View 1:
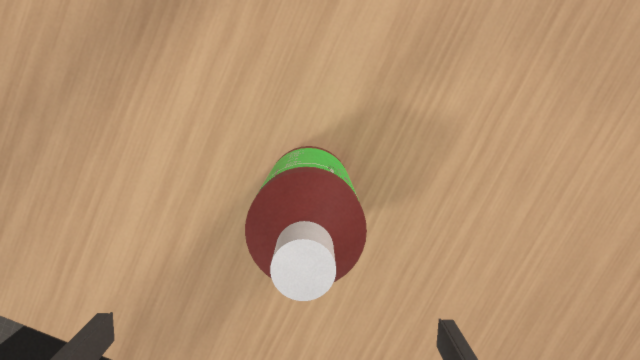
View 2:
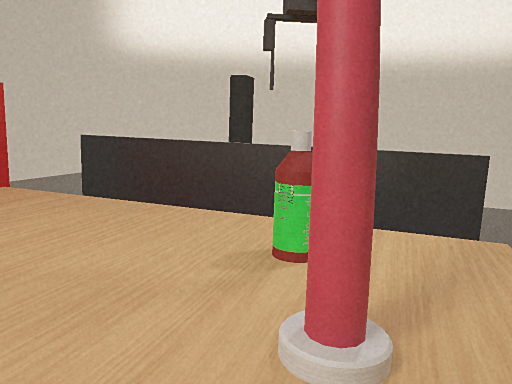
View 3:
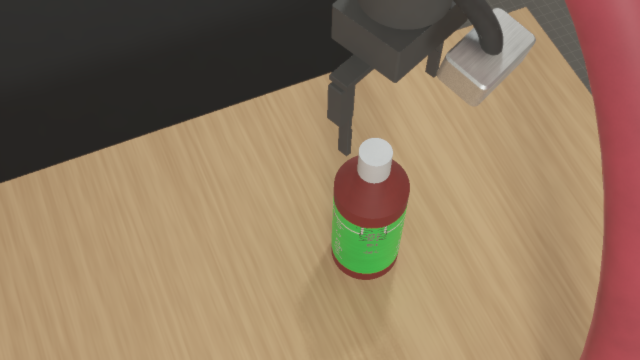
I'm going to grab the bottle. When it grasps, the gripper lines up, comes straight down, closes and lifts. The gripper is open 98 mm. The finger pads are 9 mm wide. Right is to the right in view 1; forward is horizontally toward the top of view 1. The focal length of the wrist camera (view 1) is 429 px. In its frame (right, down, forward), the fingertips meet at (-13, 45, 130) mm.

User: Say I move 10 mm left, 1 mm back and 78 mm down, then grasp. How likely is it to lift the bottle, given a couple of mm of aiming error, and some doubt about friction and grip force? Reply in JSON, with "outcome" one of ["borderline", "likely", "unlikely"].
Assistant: {"outcome": "likely"}

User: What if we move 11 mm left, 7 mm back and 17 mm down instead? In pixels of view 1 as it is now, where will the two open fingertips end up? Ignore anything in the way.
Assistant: (106, 318) and (391, 323)
